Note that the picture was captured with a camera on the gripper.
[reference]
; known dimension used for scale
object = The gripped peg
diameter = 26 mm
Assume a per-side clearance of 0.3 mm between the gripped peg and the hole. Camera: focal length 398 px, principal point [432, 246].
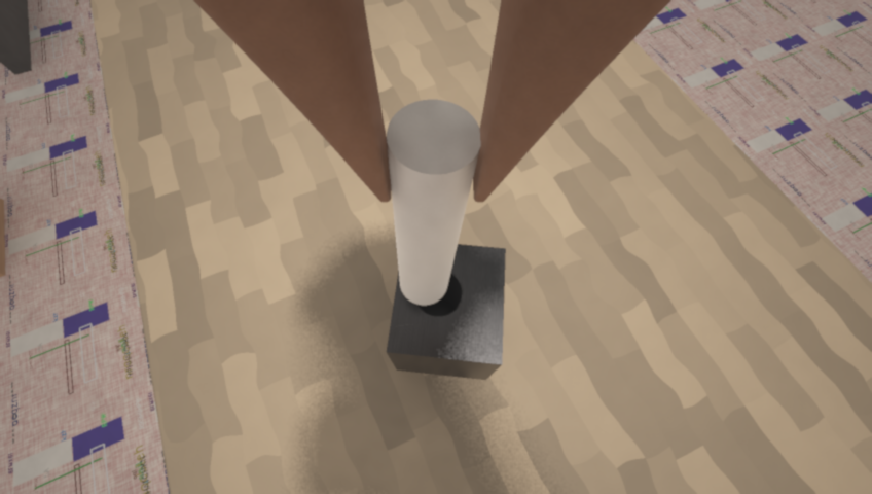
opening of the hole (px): [438, 291]
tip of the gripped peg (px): [423, 281]
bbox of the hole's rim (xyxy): [414, 269, 462, 314]
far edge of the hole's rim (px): [438, 269]
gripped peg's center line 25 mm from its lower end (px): [425, 264]
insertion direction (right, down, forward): [0.00, 0.42, 0.91]
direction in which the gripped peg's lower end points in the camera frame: [-0.04, 0.42, 0.91]
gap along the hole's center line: 8.1 mm
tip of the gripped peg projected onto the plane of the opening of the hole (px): [424, 286]
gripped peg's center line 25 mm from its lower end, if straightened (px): [422, 264]
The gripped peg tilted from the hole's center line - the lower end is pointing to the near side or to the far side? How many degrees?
0.0 degrees
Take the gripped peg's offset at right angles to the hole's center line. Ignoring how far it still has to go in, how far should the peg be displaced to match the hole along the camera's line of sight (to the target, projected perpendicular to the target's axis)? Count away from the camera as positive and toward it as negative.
-2.9 mm
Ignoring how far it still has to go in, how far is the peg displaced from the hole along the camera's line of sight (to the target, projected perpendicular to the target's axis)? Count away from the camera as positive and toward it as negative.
+2.9 mm
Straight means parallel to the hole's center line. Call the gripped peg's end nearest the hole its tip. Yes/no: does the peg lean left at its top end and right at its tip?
no
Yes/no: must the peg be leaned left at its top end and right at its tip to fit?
yes
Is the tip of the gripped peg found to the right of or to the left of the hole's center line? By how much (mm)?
7.9 mm left
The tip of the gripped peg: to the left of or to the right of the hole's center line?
left
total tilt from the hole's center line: 2.5 degrees
